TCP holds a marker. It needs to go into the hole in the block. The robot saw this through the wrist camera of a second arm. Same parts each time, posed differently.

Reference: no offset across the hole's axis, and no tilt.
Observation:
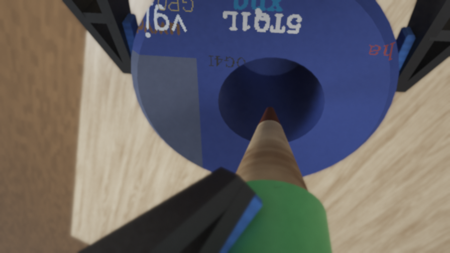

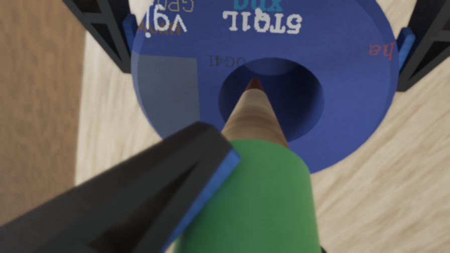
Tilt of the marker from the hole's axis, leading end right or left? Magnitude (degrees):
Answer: left, 1°

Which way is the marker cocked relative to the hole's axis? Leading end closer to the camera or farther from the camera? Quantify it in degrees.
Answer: closer, 1°

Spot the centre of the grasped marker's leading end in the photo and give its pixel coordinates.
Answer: x=255, y=81

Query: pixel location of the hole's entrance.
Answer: x=270, y=105

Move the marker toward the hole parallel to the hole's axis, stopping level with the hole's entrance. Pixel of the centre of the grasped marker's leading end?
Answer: x=255, y=80
